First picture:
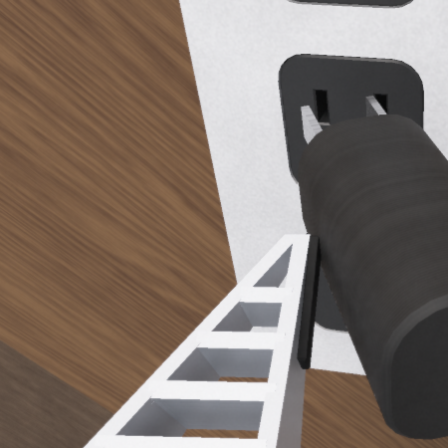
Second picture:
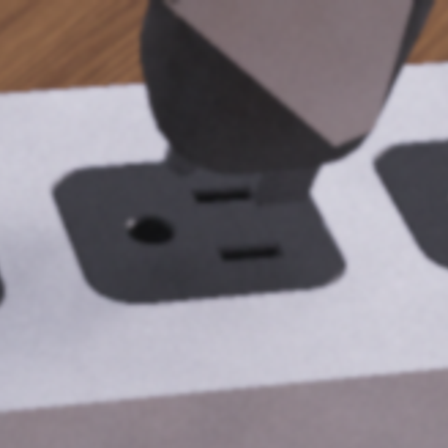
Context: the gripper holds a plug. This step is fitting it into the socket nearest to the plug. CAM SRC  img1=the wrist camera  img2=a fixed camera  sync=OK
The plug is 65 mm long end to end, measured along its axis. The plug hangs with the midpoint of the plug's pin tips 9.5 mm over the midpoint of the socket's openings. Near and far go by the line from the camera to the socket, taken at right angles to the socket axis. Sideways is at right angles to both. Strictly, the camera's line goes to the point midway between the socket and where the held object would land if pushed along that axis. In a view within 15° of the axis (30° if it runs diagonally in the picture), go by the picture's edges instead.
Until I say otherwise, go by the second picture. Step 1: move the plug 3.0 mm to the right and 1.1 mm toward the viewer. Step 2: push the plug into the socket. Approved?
No. That move goes the wrong way. Swing the plug's back end 7° to the left and 29° away from the viewer, pivoting on its tip. Shift the plug 3.0 mm to the left and 1.1 mm toward the viewer. Then push it straight in.
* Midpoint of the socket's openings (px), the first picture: [352, 132]
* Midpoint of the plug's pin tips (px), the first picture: [339, 139]
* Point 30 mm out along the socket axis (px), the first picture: [312, 207]
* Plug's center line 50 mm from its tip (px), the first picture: [431, 297]
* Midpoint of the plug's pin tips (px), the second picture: [229, 155]
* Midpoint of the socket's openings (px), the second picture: [196, 226]
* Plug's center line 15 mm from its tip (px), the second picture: [253, 88]
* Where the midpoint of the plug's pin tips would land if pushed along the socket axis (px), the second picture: [221, 223]
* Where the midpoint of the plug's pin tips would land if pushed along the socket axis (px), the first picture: [351, 118]
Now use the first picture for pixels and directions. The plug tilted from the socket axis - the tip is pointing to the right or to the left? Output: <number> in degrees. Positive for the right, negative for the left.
-27
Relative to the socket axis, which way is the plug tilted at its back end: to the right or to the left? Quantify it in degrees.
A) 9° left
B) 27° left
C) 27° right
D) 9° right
C
